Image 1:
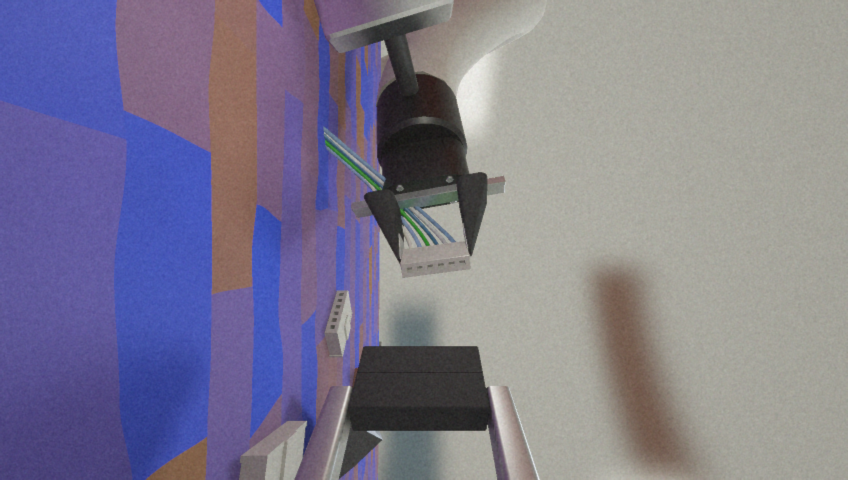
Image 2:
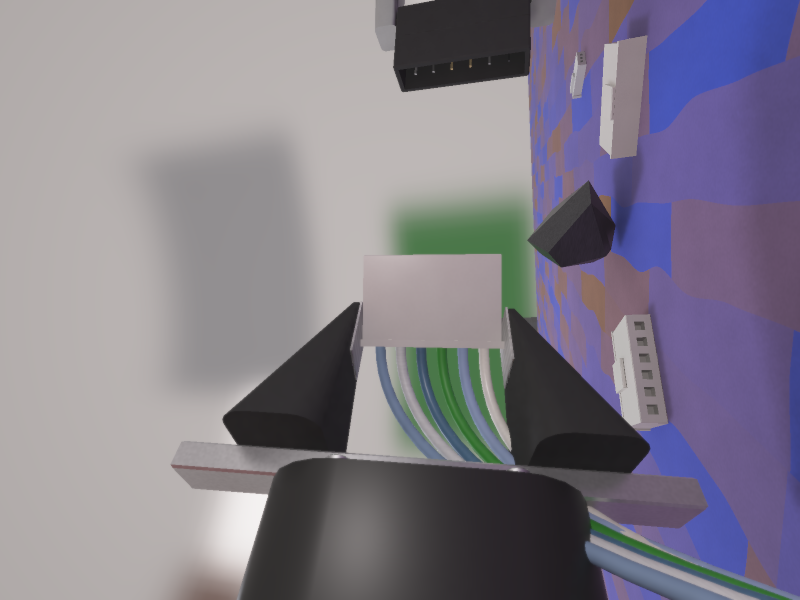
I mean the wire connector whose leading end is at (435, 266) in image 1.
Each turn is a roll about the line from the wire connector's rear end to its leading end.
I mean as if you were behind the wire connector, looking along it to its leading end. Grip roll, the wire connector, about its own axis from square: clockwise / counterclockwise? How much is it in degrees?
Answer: 2° counterclockwise

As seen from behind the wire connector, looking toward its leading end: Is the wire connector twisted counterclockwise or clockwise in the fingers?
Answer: Counterclockwise
